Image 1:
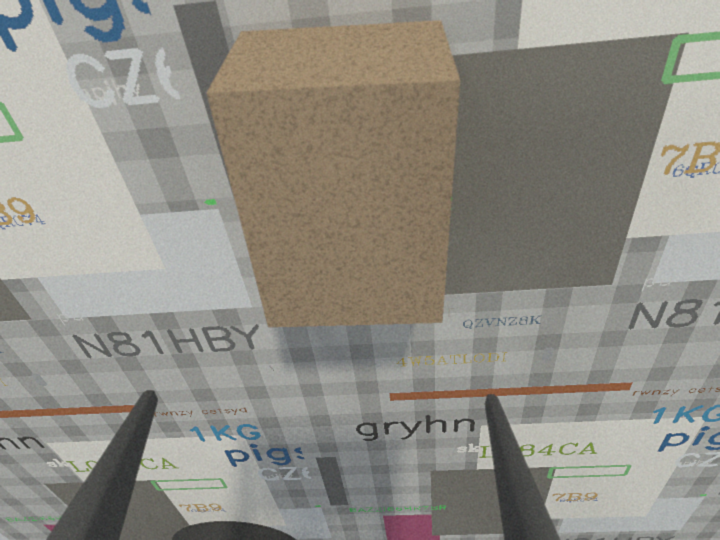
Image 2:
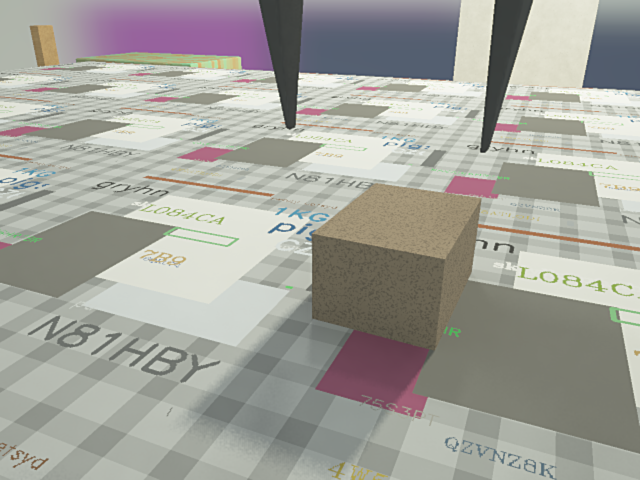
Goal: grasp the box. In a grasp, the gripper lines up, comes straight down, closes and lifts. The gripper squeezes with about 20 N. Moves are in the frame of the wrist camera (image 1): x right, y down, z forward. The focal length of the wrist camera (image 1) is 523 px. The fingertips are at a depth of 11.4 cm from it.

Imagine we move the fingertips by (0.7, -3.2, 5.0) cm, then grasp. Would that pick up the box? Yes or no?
Yes
